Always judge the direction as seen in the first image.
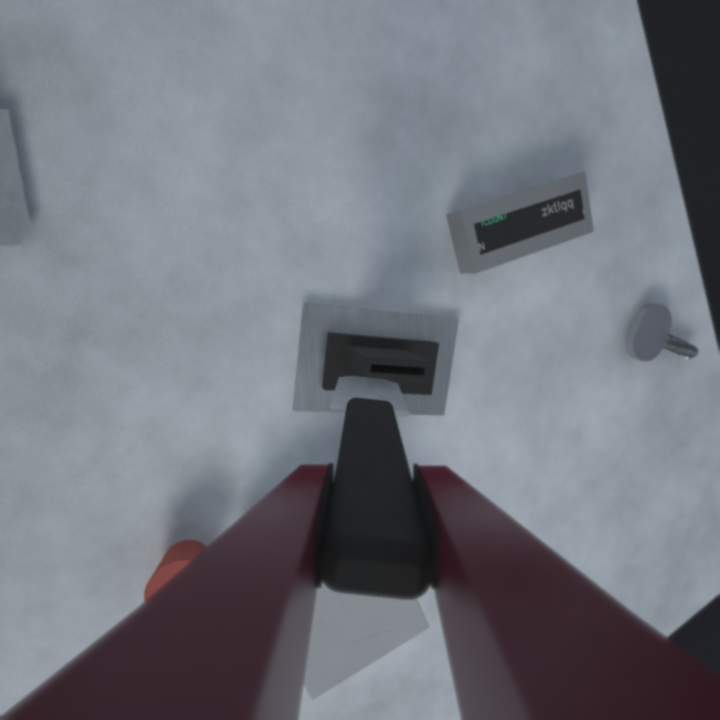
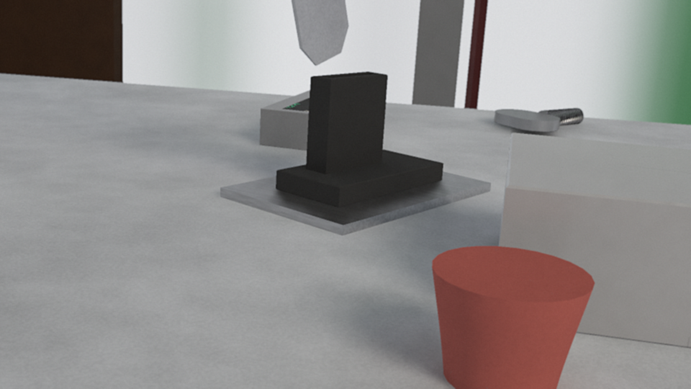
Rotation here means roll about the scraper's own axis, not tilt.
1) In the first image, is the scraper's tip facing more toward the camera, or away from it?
away

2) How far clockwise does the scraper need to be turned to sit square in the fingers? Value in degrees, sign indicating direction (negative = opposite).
-5.9

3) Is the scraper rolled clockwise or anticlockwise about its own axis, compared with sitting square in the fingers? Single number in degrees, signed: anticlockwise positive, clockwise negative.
-5.9
